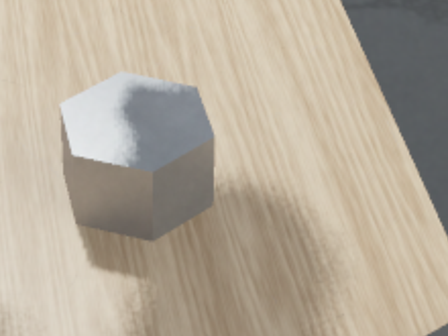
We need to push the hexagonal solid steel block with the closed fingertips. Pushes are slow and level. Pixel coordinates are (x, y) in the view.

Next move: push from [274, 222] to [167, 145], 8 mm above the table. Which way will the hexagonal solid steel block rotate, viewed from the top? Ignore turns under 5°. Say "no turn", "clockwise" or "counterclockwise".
counterclockwise
